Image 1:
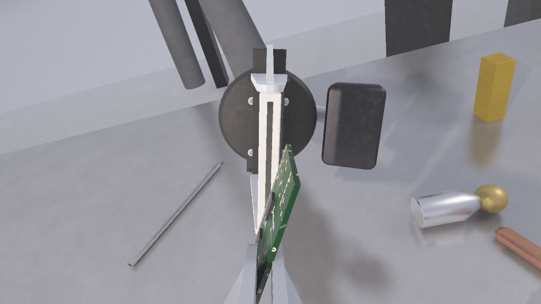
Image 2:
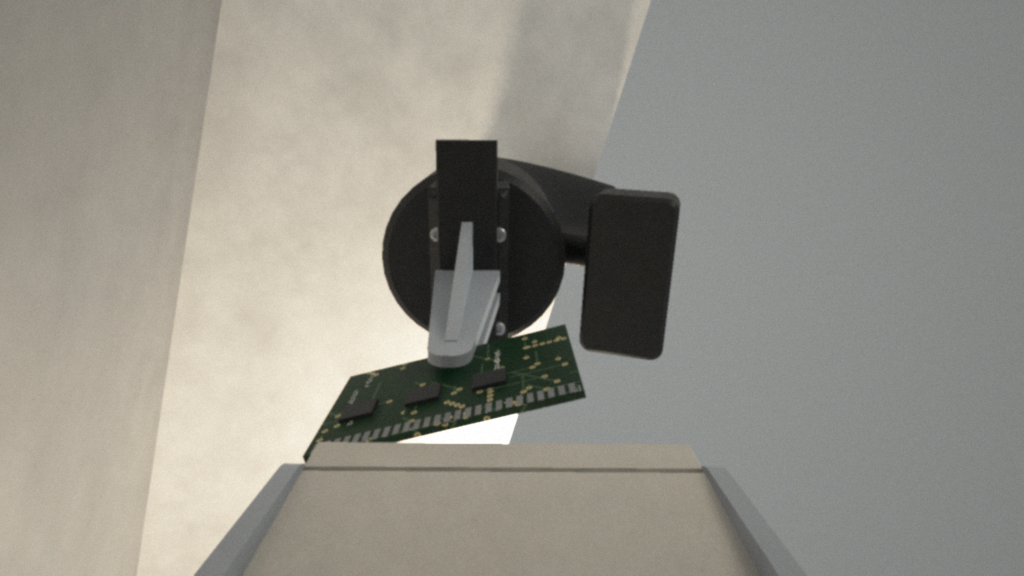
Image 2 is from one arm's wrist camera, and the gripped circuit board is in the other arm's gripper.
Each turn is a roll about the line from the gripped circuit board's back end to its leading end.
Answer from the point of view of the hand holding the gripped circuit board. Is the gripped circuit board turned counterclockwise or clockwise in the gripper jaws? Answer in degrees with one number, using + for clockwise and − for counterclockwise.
15

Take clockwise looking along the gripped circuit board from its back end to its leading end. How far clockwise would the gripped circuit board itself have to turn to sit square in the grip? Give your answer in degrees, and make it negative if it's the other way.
-15
